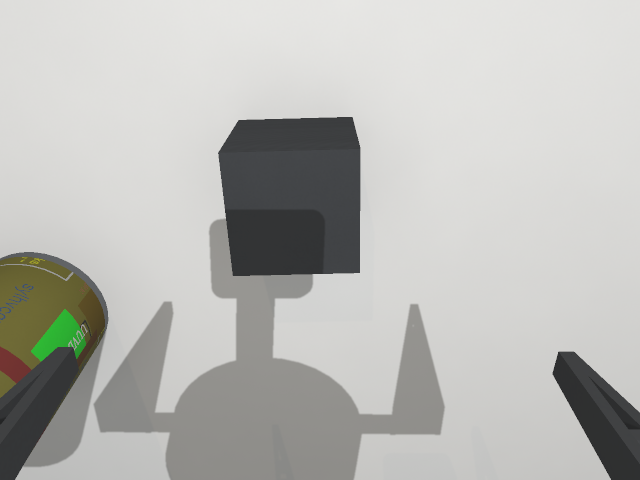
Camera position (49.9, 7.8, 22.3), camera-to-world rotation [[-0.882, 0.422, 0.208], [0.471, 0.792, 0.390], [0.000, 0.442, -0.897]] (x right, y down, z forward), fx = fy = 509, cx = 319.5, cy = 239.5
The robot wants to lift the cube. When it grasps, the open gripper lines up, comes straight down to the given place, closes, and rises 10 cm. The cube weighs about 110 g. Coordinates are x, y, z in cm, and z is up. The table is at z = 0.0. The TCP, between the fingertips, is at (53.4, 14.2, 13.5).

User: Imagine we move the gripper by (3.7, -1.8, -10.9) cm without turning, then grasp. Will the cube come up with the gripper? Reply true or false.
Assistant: false

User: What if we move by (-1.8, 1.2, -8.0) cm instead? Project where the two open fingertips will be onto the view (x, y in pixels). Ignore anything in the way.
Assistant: (231, 218) and (522, 221)
